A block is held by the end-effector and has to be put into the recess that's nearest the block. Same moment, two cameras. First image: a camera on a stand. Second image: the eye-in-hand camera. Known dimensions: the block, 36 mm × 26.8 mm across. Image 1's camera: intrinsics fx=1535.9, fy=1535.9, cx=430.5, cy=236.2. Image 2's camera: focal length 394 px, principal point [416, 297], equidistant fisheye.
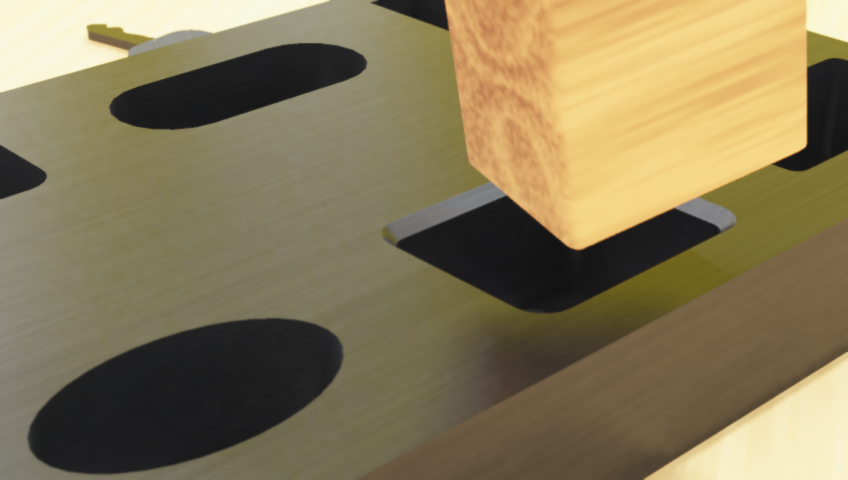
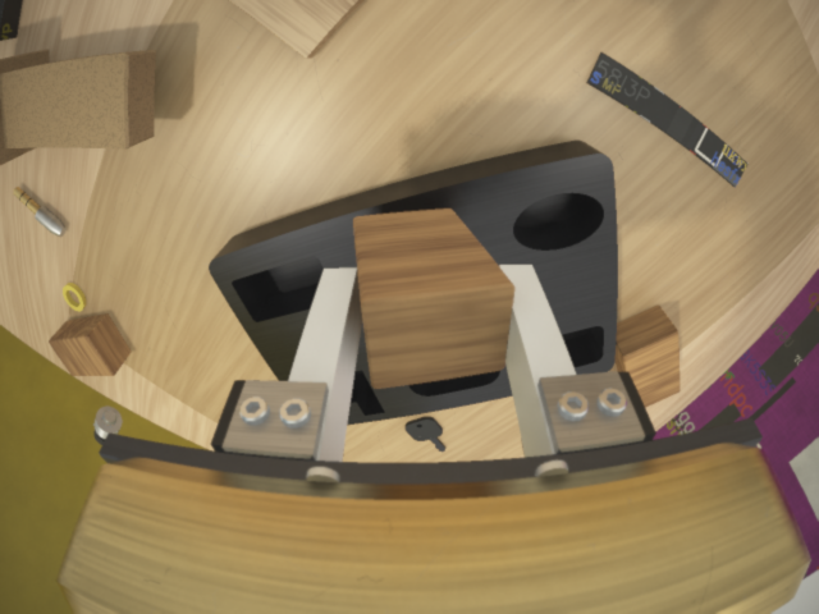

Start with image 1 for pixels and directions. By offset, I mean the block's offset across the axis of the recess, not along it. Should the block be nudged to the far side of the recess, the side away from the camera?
Yes
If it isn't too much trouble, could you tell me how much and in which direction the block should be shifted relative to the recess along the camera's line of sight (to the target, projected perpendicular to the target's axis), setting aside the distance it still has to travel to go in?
9.2 mm away from the camera
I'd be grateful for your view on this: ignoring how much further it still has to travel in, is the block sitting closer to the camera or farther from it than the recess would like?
closer
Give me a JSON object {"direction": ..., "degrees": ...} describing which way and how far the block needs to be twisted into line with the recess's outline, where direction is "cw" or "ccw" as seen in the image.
{"direction": "ccw", "degrees": 15}
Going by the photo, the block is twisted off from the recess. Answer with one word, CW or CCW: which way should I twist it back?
CCW
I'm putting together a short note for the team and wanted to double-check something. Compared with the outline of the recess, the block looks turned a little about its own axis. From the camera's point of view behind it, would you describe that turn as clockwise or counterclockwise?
Clockwise
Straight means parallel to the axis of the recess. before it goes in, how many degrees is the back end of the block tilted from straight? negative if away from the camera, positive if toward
+9°
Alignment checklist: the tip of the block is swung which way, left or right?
right
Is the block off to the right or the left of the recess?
It's off to the right.
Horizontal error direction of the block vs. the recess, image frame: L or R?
R
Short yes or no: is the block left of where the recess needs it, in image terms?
No
